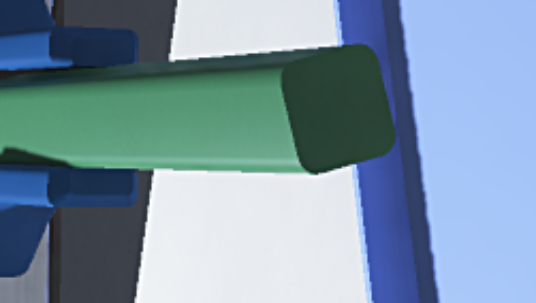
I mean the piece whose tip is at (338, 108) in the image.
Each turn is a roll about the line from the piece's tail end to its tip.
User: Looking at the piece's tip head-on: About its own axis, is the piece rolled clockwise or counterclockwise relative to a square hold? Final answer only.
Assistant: counterclockwise
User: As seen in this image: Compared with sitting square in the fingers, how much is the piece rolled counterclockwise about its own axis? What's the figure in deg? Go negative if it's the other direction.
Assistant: 15
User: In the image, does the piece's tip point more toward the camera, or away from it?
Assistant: toward
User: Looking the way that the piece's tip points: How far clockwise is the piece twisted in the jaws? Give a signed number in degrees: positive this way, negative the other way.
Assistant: 15
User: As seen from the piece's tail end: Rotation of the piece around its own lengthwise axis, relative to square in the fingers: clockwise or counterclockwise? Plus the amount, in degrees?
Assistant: clockwise, 15 degrees
